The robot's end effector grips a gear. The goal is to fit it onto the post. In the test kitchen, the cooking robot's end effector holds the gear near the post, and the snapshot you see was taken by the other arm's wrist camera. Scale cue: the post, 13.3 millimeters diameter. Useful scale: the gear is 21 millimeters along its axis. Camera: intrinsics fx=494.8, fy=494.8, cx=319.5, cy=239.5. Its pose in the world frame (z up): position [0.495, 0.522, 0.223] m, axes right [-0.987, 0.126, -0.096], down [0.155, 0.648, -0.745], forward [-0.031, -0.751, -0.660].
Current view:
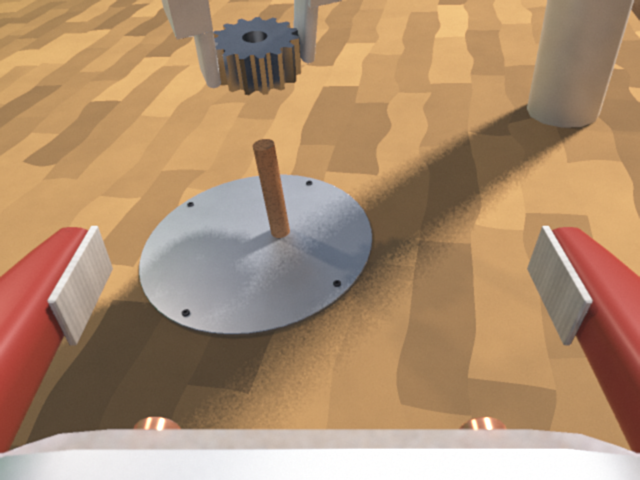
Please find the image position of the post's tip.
[263, 144]
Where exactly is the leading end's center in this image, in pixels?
[259, 72]
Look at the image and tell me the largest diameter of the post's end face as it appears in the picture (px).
22 px
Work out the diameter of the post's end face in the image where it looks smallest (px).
11 px
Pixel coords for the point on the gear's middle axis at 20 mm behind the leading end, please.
[254, 38]
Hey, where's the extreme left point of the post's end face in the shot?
[252, 146]
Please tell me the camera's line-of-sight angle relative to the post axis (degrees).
60°
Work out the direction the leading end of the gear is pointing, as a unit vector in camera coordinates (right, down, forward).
[0.02, 0.67, 0.75]
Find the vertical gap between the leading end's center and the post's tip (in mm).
37.3 mm
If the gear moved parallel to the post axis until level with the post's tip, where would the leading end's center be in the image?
[269, 129]
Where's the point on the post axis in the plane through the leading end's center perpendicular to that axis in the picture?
[251, 85]
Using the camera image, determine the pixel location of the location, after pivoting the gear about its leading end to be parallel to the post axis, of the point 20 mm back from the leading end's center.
[252, 36]
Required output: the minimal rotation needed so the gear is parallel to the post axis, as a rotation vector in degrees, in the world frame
[7, 3, 0]
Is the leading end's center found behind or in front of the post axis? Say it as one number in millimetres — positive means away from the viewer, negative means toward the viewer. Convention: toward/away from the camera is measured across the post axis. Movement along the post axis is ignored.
+16.9
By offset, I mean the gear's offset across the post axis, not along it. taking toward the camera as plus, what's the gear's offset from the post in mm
-16.9 mm
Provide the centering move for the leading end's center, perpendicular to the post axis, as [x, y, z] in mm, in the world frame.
[4.6, 17.2, 0.0]
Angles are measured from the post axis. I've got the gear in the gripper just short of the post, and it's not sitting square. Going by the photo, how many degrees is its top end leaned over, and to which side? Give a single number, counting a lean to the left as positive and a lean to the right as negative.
-3°
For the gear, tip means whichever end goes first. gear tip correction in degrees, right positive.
3
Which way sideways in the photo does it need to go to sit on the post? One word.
left
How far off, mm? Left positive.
-5.4 mm
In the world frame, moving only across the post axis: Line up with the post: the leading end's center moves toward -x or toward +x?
+x
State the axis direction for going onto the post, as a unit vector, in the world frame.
[0.00, 0.00, -1.00]
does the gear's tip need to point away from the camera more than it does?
no
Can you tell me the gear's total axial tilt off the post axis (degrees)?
8°
